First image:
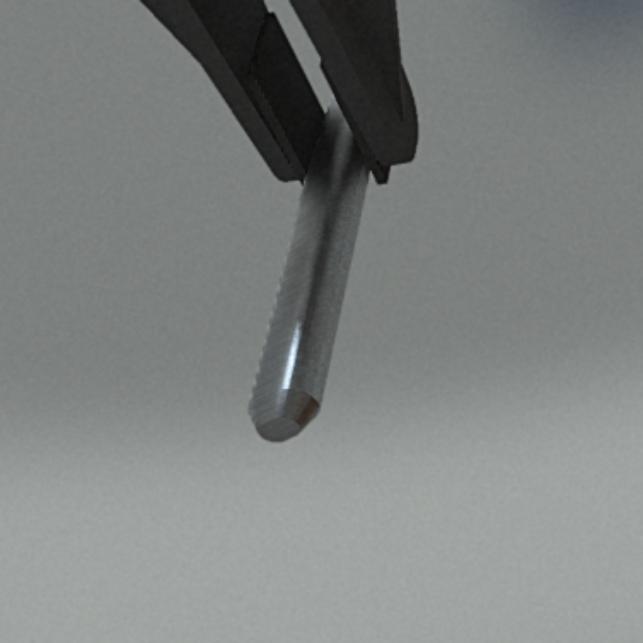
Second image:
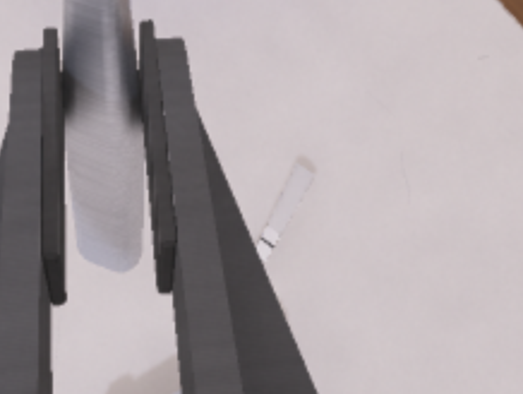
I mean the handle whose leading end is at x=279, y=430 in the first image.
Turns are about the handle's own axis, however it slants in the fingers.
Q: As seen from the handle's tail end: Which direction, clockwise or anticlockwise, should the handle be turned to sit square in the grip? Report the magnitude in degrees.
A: anticlockwise, 24°

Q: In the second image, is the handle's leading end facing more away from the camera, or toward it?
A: away

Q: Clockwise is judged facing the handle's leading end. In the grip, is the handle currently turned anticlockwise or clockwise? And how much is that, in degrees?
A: anticlockwise, 24°

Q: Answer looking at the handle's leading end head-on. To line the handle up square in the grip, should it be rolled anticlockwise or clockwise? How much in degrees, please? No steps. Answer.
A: clockwise, 24°
